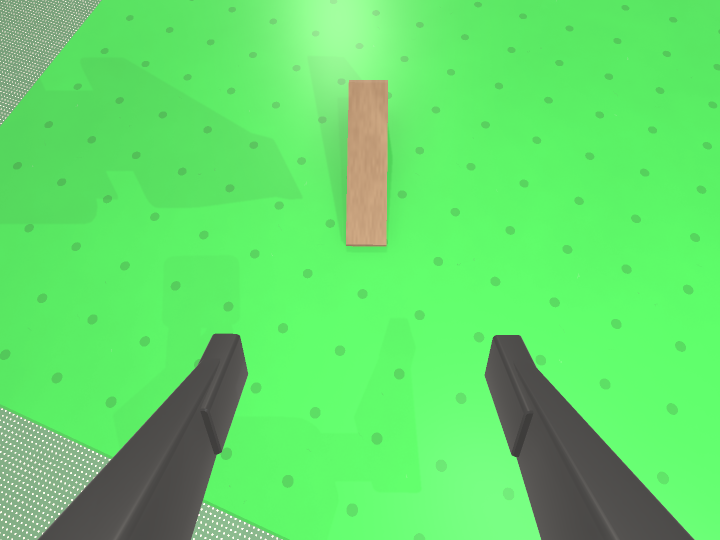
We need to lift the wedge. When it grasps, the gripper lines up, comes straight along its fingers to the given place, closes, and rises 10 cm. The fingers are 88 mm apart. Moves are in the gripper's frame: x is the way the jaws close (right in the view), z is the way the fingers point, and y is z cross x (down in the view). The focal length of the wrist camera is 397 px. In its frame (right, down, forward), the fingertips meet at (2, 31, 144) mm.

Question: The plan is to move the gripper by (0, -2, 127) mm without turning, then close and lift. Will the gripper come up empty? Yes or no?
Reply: No

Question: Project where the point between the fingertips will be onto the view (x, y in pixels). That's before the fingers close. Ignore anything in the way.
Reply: (366, 211)
